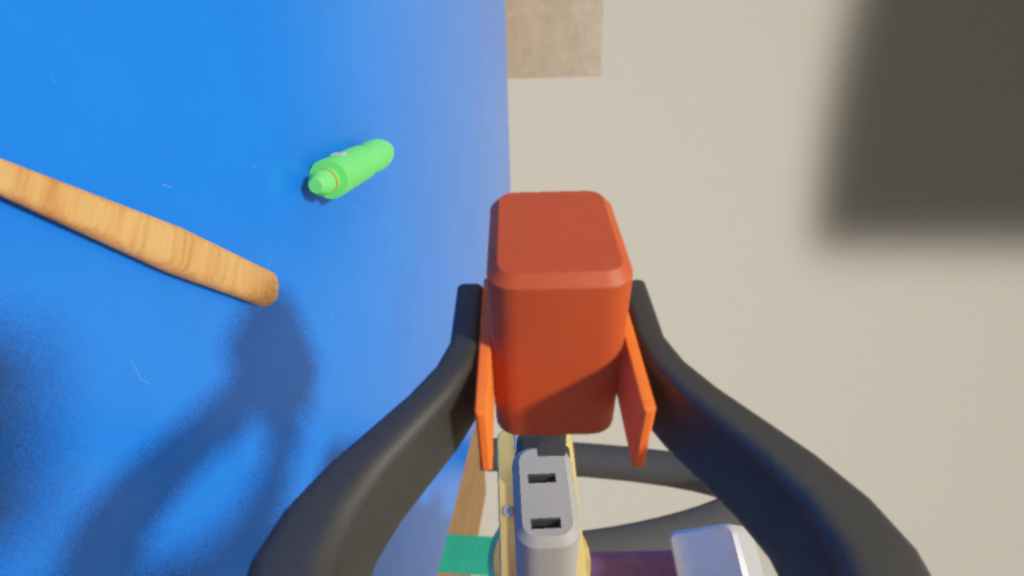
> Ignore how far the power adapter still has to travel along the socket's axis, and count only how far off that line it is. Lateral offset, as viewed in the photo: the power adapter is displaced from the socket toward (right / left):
Right
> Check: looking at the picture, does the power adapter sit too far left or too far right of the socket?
Too far right
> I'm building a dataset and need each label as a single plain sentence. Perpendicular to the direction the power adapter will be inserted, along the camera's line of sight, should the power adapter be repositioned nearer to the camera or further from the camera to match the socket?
It should be repositioned nearer to the camera.
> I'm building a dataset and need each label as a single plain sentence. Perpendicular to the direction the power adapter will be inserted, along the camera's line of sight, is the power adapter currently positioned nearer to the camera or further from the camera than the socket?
It is positioned further from the camera.
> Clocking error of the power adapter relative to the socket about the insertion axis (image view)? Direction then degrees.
CW 1.7 deg
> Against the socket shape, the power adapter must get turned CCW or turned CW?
CCW
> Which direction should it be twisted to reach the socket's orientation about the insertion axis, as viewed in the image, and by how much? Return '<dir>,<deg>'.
counterclockwise,1.7
